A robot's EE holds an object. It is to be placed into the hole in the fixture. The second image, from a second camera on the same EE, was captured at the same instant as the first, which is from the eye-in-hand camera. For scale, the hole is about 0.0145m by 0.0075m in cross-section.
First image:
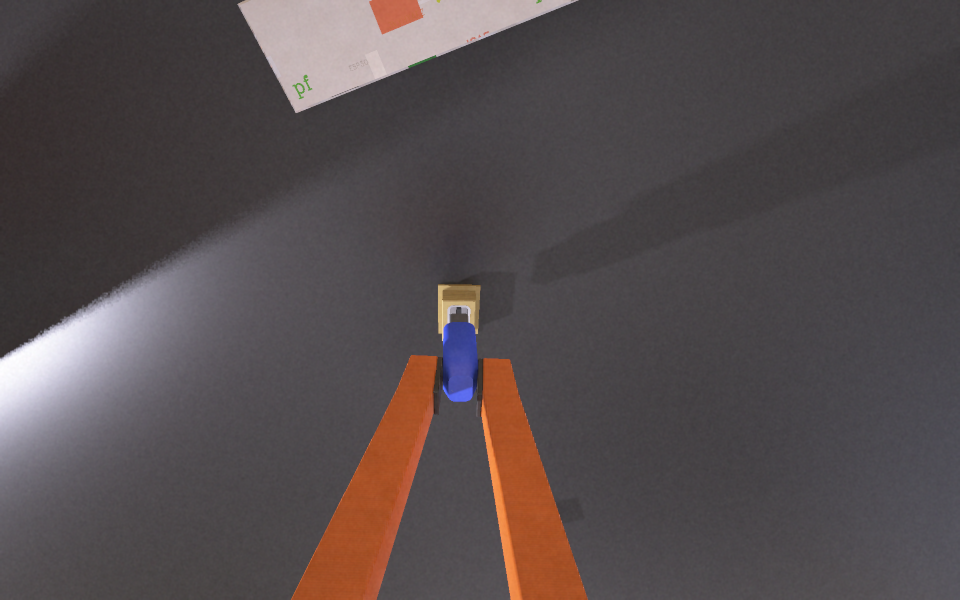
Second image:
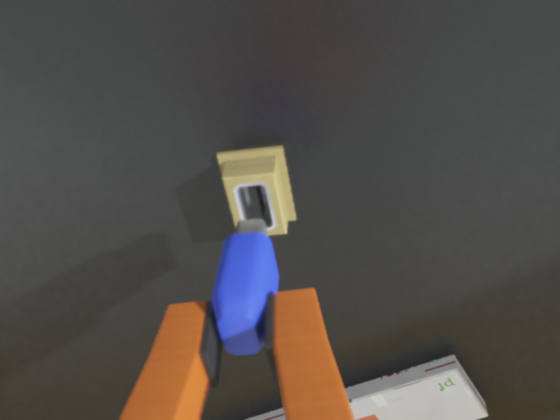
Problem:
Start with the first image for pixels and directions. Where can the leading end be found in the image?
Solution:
[458, 327]
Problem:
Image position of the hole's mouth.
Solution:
[458, 321]
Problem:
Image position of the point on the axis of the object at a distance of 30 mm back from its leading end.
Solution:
[460, 382]
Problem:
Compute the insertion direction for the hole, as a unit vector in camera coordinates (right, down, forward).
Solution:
[-0.05, -0.53, 0.85]
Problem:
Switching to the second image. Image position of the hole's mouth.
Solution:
[255, 207]
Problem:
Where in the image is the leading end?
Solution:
[255, 240]
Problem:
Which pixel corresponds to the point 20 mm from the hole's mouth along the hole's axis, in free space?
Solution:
[248, 258]
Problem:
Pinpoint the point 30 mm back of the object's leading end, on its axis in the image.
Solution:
[240, 326]
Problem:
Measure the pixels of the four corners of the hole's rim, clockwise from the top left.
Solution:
[235, 187], [264, 184], [273, 227], [246, 229]
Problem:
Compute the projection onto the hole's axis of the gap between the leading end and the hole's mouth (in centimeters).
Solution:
0.9 cm
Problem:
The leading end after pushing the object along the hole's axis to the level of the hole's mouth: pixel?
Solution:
[258, 217]
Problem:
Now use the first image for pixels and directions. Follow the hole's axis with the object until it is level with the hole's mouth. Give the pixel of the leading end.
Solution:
[458, 314]
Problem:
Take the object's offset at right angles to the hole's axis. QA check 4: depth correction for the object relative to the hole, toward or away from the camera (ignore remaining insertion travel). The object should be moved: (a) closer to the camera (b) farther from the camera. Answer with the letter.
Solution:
b
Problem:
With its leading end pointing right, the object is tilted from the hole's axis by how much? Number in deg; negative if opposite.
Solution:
-1
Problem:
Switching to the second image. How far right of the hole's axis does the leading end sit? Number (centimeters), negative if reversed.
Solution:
+0.1
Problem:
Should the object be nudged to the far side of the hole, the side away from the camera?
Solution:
No
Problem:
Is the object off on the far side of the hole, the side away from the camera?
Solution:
Yes
